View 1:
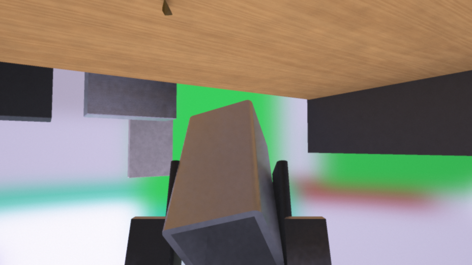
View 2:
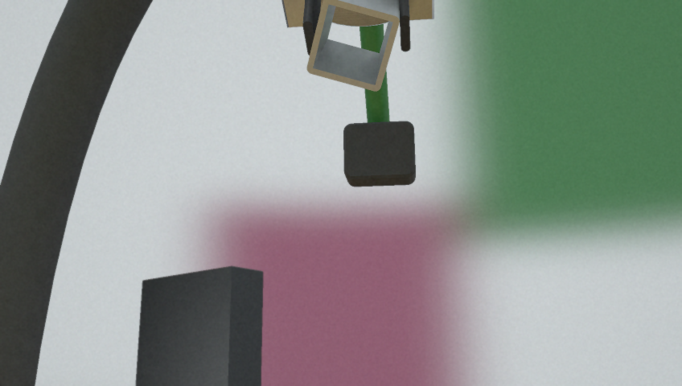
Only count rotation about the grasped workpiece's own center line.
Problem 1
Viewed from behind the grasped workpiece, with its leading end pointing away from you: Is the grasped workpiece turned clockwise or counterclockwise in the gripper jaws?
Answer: counterclockwise

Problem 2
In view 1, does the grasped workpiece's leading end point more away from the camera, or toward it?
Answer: away

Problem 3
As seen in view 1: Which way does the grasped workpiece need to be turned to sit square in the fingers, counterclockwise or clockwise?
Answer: clockwise

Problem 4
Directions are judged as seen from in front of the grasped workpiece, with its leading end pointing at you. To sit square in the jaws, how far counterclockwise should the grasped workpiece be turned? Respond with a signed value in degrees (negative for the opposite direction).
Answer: 18.6
